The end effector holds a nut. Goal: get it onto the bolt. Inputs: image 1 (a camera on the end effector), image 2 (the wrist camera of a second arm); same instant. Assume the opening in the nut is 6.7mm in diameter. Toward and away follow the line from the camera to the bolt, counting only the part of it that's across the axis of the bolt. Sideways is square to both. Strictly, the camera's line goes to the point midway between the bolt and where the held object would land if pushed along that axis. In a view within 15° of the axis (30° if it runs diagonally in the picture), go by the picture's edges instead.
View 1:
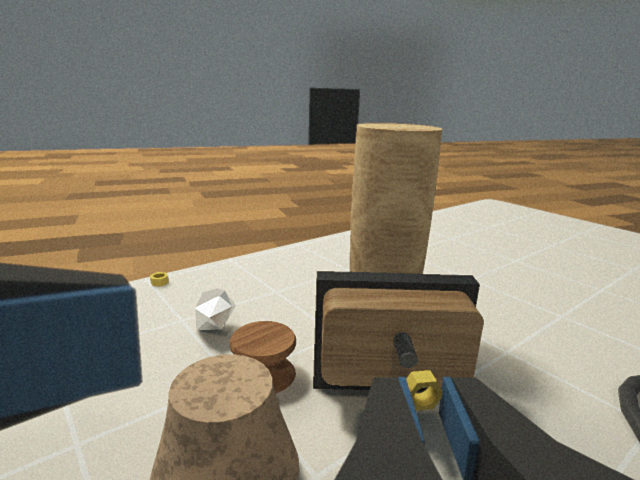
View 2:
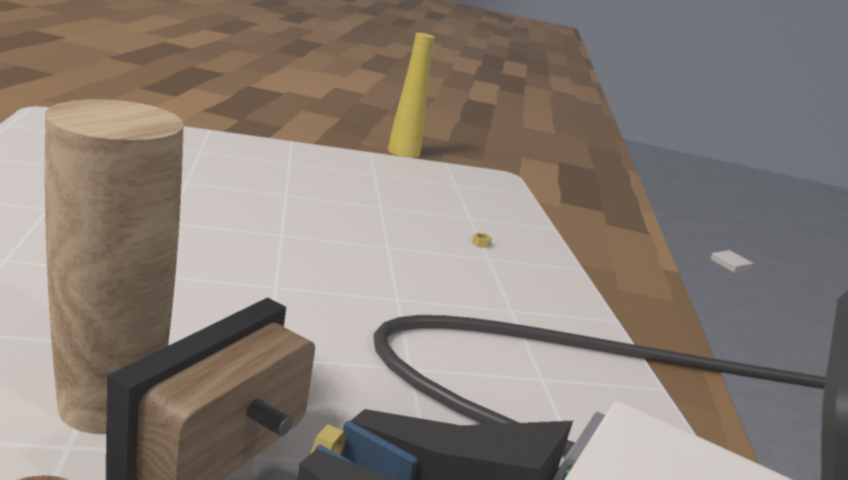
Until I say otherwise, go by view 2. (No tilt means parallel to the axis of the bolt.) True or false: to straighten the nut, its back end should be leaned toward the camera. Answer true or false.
true
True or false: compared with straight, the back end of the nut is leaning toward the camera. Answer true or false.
false
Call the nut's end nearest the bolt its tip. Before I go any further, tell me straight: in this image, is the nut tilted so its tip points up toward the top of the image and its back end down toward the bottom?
No
